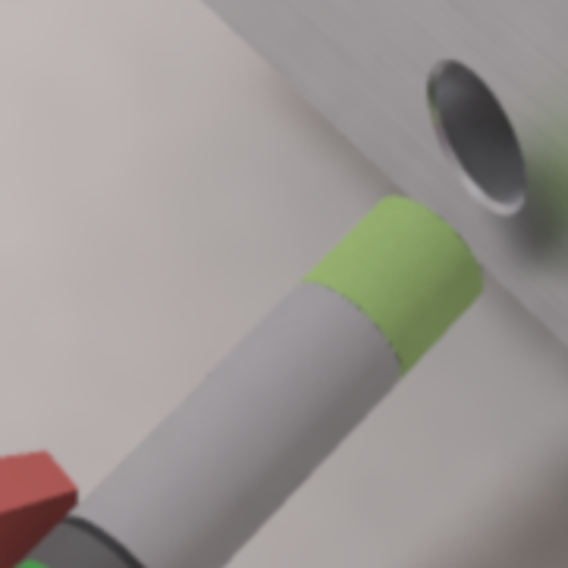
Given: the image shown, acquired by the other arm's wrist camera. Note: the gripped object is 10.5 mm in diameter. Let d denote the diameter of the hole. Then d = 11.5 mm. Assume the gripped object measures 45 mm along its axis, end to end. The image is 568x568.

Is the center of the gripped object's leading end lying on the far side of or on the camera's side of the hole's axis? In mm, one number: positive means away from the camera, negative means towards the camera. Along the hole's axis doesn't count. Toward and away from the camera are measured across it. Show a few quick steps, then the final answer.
Leading end at x=432, y=246, hole at x=475, y=137
Gap along the axis ≈ 4.1 mm
Pushed straight in, it lands at x=475, y=223
Its miss has a component of 38.6 px away from the camera
Scale that way ≈ 5.69 px/mm
Offset = 38.6 / 5.69 = 6.8 mm
Answer: 6.8

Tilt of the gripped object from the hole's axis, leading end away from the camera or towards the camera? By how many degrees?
away, 4°

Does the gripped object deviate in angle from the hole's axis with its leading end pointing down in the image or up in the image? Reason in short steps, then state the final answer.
Leading end at x=432, y=246
30 mm back along its center line: x=167, y=519
If it were straight, that would be at x=89, y=421
The difference has a component of 121.4 px down in the image
At about 14.03 px/mm, that's 121.4 / 14.03 = 8.7 mm
Its rear end leans asin(8.7 / 30) = 17° that way, so its leading end points up in the image
Answer: up

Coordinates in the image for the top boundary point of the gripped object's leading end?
x=388, y=196

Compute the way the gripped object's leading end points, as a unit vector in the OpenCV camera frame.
[0.63, -0.67, 0.40]

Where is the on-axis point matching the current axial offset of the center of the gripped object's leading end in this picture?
x=430, y=160

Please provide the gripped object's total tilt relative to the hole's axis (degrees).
17°
